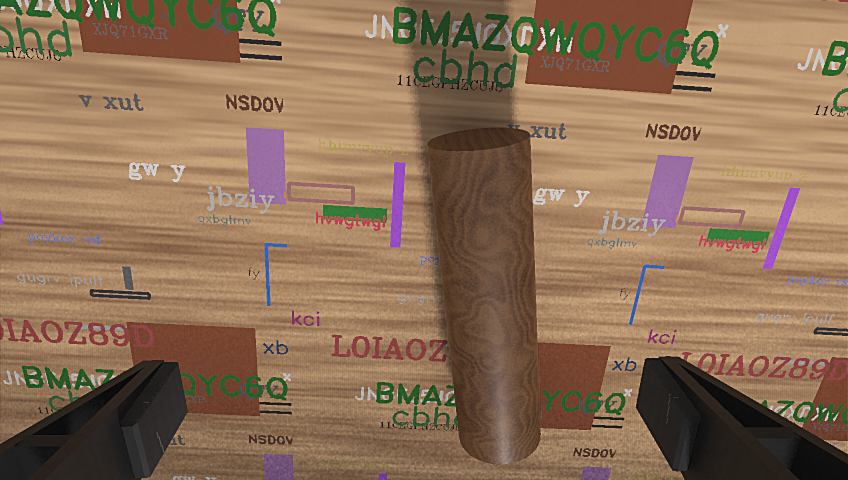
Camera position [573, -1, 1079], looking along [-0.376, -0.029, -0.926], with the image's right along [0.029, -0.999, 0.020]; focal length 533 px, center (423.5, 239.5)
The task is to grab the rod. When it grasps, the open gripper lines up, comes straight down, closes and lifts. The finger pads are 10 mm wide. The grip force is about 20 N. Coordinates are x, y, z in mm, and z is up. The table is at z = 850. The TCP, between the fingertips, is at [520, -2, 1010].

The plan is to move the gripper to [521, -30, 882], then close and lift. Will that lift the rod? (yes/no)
no

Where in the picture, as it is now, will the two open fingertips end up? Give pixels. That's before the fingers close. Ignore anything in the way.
[391, 174] and [579, 174]

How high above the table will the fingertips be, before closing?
32 mm

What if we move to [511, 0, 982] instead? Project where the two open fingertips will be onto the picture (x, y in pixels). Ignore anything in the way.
[232, 340] and [569, 338]

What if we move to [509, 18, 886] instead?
[263, 202] and [453, 202]
